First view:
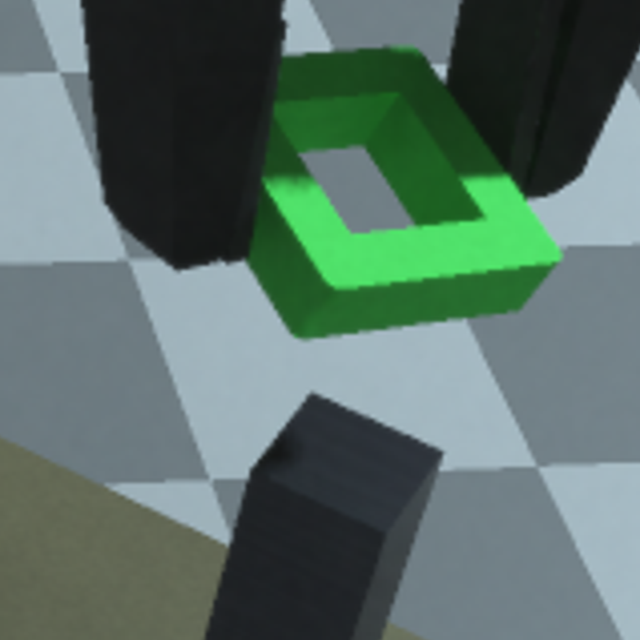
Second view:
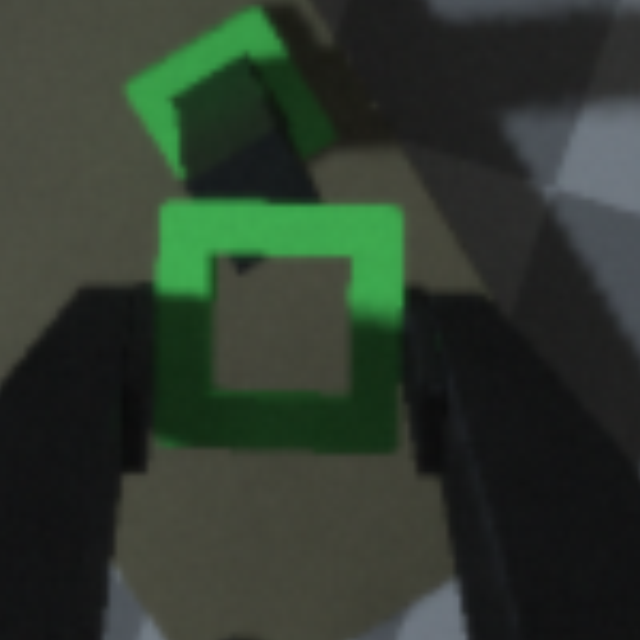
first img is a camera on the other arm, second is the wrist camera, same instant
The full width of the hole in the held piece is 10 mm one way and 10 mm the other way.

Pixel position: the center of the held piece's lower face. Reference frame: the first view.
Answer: [338, 216]
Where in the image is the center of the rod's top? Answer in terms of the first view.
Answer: [348, 460]
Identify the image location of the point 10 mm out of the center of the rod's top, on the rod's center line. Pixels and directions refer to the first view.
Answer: [386, 336]
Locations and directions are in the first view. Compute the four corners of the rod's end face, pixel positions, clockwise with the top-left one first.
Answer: [311, 391], [444, 451], [386, 534], [250, 470]
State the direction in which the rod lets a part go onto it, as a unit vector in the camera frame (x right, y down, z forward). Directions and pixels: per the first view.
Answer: [-0.06, 0.73, 0.68]
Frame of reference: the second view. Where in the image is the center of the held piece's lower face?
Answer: [283, 321]
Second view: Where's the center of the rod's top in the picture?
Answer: [257, 202]
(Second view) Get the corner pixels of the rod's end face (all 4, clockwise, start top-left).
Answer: [182, 185], [275, 128], [332, 218], [239, 275]
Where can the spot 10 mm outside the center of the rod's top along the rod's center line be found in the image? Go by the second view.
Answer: [265, 231]
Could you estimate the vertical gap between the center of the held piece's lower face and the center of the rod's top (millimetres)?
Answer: 15.1 mm
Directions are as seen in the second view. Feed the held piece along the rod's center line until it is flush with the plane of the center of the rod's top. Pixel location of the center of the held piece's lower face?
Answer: [269, 267]
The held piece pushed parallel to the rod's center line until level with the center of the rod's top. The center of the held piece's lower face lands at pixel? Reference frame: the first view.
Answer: [284, 407]
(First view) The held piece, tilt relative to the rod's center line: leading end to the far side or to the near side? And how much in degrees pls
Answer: far side, 2 degrees
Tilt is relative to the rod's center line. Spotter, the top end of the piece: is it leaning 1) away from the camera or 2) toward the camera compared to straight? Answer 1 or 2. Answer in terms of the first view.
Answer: 2
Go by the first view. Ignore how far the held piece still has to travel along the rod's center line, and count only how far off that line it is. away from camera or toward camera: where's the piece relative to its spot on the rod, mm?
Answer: away from camera, 3.2 mm
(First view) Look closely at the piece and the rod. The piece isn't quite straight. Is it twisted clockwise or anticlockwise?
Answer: clockwise
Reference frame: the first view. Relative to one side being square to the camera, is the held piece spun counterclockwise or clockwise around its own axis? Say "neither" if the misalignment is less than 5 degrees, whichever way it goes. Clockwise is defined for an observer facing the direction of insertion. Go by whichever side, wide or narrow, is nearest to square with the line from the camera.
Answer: clockwise
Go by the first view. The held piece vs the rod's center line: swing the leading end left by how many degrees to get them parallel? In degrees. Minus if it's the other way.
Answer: -15
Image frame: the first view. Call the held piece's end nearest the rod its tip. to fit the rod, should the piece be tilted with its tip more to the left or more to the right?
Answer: right
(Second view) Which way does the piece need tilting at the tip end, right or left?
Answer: Left
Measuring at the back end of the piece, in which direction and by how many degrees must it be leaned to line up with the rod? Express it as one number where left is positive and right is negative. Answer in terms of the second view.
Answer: -9°
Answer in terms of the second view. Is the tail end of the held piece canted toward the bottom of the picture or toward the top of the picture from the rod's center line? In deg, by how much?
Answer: up, 12 degrees
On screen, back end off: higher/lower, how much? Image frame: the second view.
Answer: Higher, 12°
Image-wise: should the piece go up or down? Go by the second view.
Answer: Up
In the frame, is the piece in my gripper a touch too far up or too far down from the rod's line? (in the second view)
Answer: down
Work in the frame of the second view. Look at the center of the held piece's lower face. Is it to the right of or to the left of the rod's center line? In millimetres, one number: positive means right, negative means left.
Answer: 0.9
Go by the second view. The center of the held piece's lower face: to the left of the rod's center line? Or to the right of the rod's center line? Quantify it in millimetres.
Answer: right, 0.9 mm
